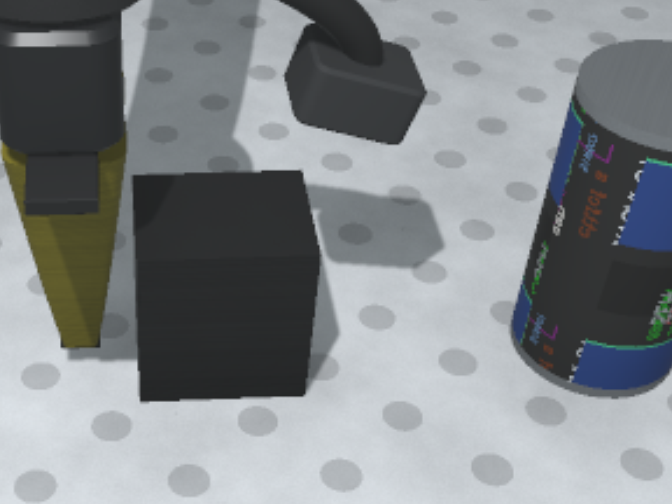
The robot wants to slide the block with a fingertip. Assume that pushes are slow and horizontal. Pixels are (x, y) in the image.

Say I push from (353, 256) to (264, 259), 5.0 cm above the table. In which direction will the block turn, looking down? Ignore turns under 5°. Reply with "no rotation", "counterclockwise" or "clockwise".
no rotation
